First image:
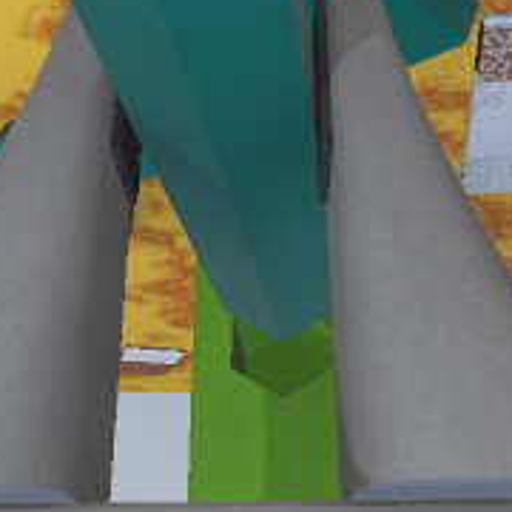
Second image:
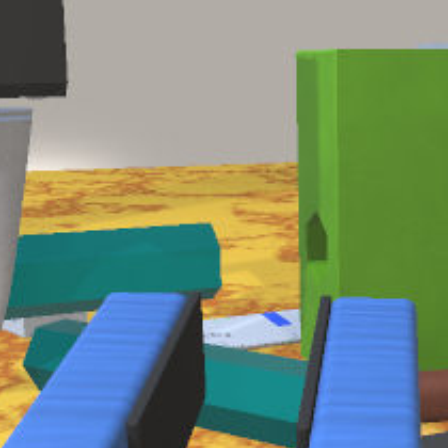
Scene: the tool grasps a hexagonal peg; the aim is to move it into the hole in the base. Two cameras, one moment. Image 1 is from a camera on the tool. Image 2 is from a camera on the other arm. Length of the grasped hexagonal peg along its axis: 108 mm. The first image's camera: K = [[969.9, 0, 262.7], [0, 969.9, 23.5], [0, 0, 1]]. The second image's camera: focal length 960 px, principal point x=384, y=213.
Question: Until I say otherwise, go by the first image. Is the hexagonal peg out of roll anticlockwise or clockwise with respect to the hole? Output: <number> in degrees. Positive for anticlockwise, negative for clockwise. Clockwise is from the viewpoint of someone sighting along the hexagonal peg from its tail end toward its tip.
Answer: 0
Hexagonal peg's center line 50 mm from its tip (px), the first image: x=245, y=154

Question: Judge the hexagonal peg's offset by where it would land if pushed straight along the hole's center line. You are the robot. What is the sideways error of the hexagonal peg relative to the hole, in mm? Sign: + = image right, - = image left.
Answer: +1.8 mm
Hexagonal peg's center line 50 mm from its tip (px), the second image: x=39, y=275
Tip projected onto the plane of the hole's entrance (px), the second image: x=315, y=252
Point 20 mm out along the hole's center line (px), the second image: x=255, y=253
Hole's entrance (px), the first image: x=282, y=337
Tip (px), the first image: x=282, y=275
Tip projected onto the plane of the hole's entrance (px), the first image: x=290, y=329
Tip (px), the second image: x=211, y=260

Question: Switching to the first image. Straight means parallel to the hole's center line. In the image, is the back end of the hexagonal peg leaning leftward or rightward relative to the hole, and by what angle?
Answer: Leftward, 3°

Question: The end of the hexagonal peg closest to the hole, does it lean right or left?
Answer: It leans right.
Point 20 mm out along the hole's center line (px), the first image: x=277, y=307

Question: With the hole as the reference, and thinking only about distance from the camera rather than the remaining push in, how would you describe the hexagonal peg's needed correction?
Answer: Closer to the camera

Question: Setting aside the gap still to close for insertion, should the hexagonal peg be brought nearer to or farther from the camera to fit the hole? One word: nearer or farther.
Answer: nearer
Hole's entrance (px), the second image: x=316, y=248
